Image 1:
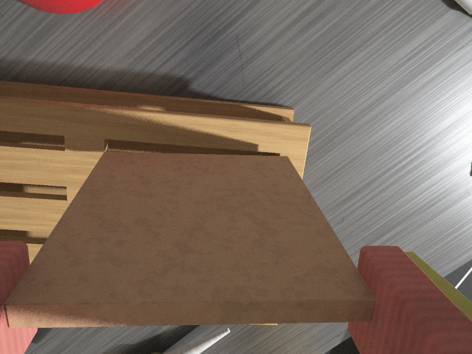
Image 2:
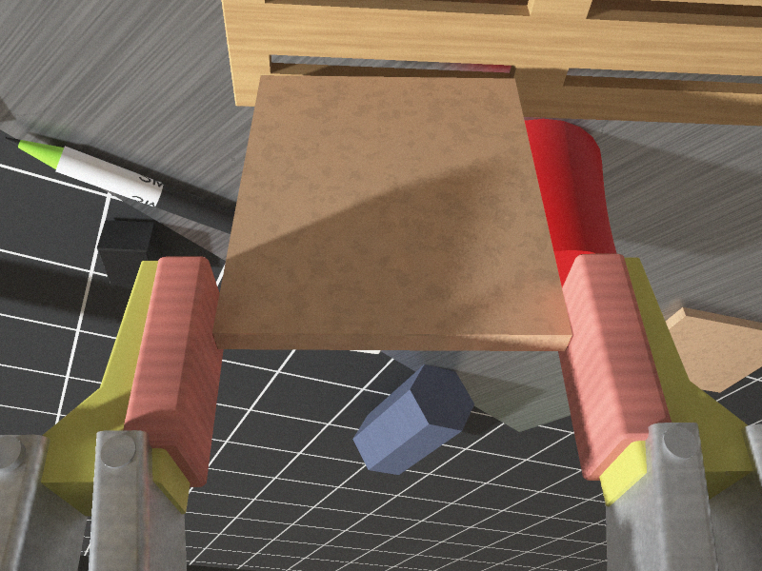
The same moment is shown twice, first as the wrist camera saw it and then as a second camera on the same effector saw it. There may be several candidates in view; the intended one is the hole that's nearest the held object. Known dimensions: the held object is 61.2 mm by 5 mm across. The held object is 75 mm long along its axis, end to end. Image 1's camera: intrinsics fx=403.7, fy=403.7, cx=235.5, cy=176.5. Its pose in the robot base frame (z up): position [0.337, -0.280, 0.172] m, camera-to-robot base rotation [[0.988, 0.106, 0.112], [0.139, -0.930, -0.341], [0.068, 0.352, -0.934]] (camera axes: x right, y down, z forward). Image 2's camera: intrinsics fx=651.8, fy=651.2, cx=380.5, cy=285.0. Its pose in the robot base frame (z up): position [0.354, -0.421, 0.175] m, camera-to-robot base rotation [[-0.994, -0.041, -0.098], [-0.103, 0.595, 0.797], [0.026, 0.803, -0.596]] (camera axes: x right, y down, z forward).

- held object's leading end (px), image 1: (198,160)

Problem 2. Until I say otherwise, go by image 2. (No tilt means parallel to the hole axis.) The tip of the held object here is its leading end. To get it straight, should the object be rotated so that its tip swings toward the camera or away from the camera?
Toward the camera

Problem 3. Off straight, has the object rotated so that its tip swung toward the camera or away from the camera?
Away from the camera

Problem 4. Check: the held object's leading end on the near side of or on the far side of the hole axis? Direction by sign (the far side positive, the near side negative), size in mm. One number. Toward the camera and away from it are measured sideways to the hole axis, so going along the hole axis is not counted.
0
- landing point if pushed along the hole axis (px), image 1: (198,154)
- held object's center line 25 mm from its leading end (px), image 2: (389,152)
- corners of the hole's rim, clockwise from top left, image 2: (268,54), (517,65), (512,83), (270,73)
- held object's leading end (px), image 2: (387,85)
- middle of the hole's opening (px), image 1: (193,153)

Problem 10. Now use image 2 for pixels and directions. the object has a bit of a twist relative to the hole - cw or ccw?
ccw
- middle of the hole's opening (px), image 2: (393,69)

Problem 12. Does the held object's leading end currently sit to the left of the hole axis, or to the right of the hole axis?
left

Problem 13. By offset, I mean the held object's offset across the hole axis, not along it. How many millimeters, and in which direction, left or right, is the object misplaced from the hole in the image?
2 mm, left
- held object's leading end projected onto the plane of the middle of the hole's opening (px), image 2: (387,68)
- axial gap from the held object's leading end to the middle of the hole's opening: 7 mm
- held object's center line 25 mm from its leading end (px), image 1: (198,191)
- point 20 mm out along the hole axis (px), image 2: (396,121)
